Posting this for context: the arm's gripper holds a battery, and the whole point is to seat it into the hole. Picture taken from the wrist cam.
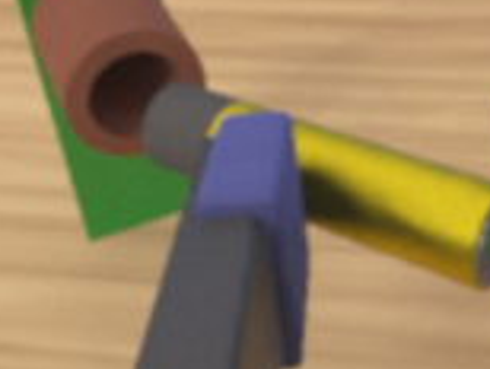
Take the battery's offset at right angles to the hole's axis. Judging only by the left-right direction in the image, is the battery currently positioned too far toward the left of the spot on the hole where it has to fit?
No

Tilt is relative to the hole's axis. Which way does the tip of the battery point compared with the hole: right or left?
Left

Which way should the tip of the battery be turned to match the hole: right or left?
Right

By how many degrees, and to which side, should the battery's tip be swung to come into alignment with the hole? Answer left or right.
30 degrees, right

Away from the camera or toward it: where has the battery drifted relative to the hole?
Away from it

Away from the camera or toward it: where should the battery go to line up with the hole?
Toward it
